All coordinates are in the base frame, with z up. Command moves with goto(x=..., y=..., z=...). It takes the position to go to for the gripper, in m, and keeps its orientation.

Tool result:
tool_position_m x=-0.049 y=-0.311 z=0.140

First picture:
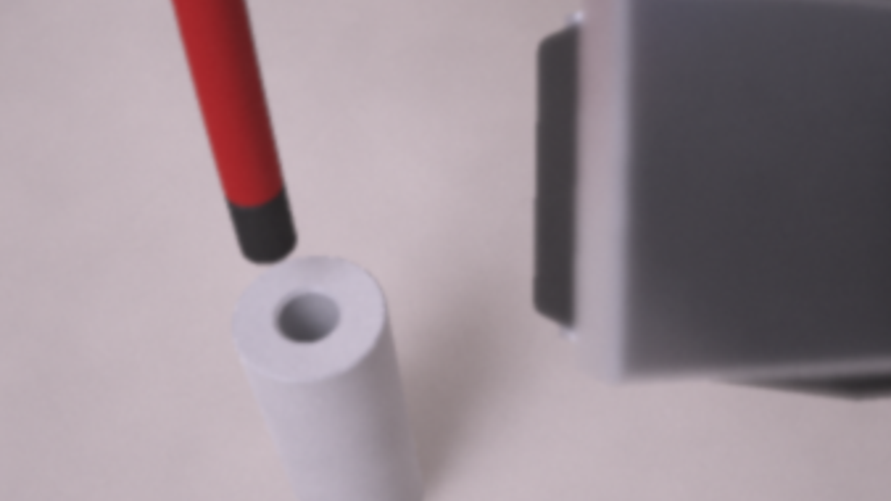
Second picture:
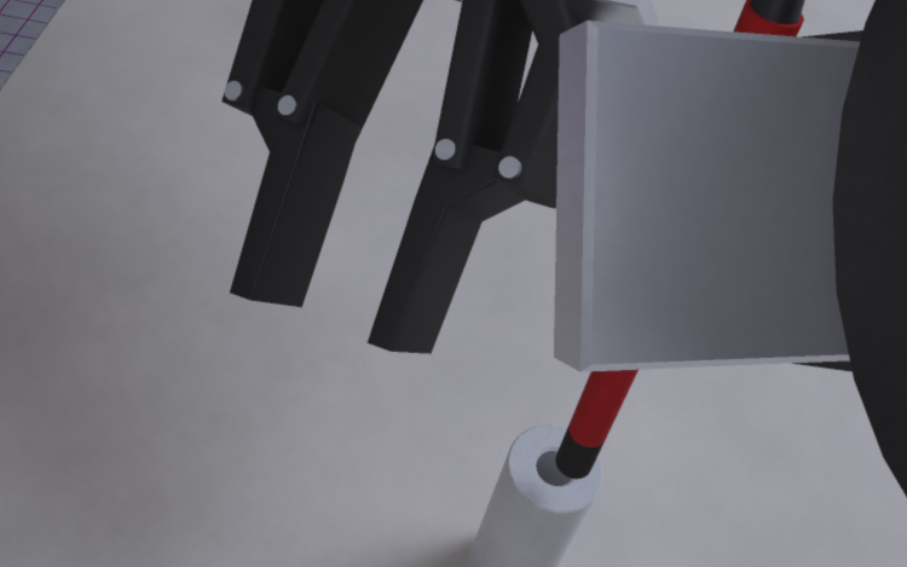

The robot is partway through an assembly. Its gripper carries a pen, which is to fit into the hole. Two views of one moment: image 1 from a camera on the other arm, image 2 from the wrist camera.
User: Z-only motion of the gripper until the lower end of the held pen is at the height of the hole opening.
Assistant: goto(x=-0.049, y=-0.311, z=0.129)
